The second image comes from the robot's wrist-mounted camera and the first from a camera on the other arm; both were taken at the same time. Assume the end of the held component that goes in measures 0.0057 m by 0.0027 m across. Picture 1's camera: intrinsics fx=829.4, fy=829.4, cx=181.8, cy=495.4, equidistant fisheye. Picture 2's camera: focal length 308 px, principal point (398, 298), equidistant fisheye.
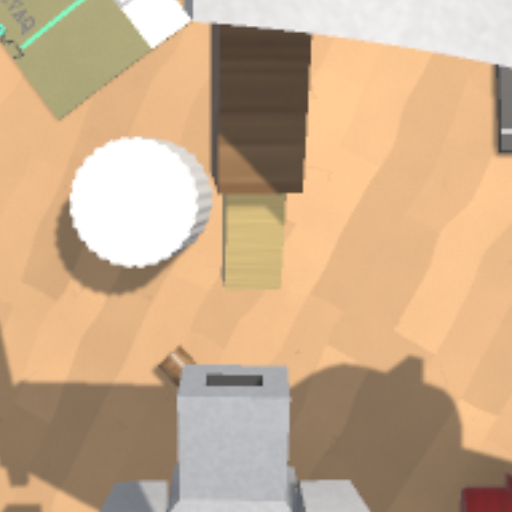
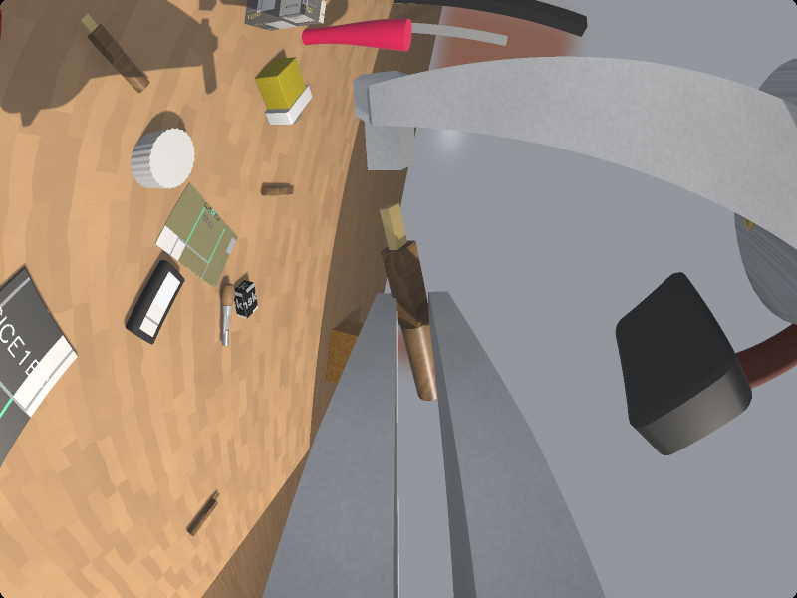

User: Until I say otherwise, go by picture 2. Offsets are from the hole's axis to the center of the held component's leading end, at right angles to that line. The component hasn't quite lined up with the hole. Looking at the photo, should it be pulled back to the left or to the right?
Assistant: It should be pulled back to the right.
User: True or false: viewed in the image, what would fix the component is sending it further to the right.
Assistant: True
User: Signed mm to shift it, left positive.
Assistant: -1 mm
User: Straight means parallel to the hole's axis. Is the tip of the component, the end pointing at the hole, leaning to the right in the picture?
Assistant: No
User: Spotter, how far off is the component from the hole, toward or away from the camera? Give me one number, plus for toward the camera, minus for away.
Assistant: +1 mm
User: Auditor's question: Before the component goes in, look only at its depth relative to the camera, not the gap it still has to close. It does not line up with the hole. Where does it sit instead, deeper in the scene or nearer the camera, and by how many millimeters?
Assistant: Nearer the camera, 1 mm
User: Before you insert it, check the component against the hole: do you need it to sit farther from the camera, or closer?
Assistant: Farther
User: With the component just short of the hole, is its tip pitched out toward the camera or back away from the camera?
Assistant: Back away from the camera
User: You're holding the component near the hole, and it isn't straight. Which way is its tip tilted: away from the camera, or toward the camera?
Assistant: away
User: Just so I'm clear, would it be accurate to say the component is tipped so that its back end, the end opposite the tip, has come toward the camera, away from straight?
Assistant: Yes
